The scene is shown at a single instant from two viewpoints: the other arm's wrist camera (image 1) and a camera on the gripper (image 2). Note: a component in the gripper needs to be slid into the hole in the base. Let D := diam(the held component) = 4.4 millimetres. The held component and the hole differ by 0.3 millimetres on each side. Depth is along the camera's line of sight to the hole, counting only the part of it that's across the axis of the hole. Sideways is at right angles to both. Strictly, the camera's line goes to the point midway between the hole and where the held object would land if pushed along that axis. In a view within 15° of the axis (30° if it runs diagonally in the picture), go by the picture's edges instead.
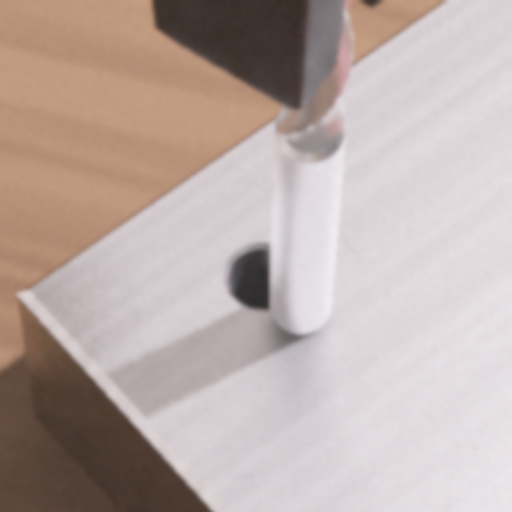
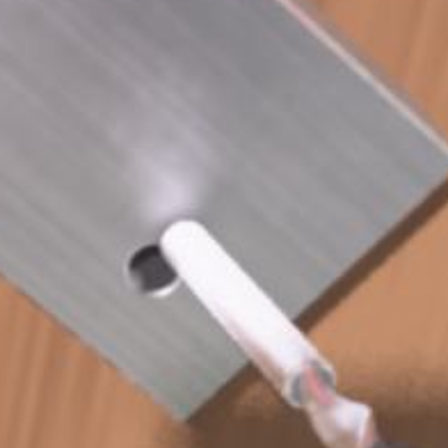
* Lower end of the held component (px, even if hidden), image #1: [300, 307]
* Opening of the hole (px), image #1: [262, 276]
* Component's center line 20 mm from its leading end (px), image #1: [306, 198]
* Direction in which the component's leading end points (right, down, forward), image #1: [-0.03, 0.22, 0.97]
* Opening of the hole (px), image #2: [154, 269]
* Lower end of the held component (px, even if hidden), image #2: [182, 241]
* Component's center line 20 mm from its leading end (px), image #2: [260, 328]
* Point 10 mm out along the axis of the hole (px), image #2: [171, 315]
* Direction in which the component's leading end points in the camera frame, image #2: [-0.17, -0.40, 0.90]
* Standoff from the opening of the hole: 0.4 mm
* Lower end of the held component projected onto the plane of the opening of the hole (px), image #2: [181, 239]
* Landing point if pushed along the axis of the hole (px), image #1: [300, 310]
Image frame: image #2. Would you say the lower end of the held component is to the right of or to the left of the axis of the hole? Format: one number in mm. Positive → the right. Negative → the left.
+3.4
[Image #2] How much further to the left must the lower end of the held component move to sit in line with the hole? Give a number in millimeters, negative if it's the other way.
+3.4
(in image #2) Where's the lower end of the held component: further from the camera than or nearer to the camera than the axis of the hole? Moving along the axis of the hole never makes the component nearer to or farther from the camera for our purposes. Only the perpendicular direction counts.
Nearer
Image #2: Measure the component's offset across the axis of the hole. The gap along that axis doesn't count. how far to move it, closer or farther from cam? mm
farther, 2.0 mm
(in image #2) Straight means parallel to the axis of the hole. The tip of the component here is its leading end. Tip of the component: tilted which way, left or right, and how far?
9° to the left
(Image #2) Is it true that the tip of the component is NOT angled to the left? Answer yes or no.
no
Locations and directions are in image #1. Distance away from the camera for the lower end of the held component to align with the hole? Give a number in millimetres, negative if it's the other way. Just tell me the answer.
+2.7
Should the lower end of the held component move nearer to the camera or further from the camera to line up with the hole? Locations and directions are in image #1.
Further
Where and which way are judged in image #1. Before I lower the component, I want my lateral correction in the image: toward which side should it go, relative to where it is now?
The left.
